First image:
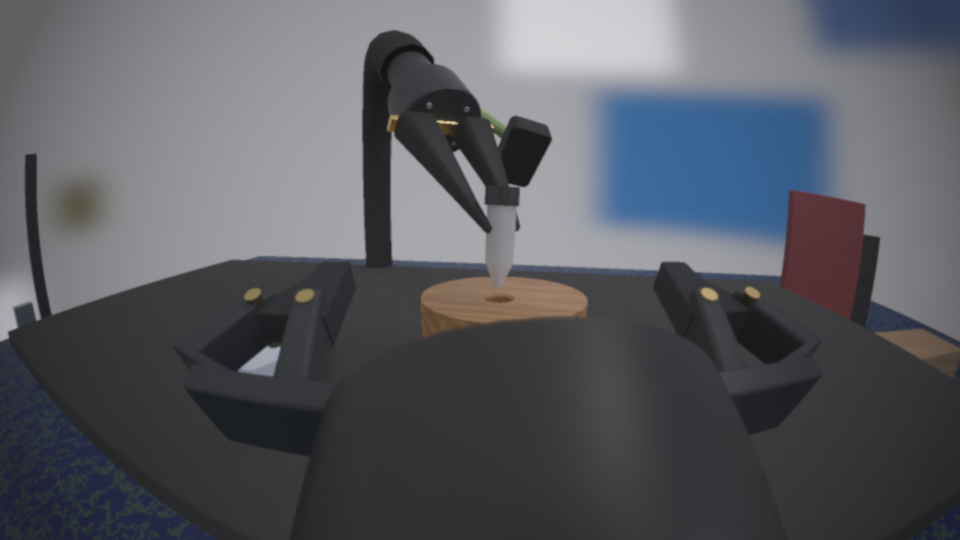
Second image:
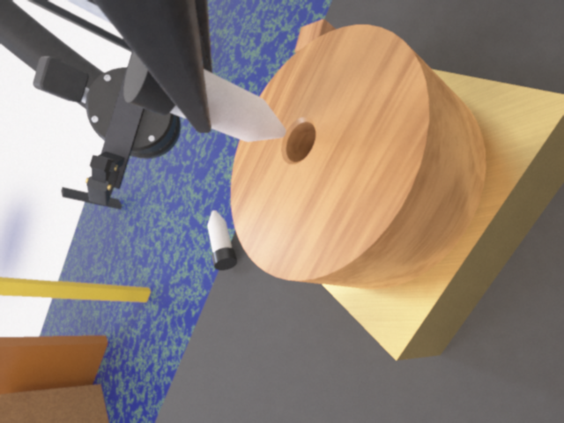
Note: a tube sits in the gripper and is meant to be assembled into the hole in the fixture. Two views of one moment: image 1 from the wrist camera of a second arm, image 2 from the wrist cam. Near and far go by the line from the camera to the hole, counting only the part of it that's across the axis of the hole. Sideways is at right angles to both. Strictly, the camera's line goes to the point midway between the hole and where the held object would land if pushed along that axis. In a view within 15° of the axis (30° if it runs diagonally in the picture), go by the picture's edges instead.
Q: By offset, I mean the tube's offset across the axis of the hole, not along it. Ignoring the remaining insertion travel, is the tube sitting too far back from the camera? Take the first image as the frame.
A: No.
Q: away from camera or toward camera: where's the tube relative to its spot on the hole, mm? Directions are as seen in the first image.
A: toward camera, 2 mm
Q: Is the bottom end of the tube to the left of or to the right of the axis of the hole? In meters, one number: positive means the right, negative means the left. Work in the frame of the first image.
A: -0.001
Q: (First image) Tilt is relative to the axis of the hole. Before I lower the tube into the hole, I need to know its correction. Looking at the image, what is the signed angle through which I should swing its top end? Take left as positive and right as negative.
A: 2°
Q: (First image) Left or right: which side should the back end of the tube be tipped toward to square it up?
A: Left
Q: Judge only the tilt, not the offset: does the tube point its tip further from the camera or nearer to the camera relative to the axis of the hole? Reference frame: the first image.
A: nearer
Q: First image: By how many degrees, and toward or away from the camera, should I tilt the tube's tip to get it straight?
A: 2 degrees, away from the camera.
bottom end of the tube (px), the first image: [497, 286]
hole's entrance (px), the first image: [498, 297]
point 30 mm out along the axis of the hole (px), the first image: [499, 253]
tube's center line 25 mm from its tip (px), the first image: [499, 248]
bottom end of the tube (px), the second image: [282, 132]
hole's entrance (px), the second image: [297, 140]
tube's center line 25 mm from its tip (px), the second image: [236, 112]
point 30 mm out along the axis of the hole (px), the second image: [245, 115]
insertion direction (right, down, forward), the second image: [0.74, 0.21, 0.64]
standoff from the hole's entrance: 0.008 m
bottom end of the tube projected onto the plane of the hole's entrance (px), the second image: [295, 139]
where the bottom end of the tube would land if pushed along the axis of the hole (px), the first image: [497, 298]
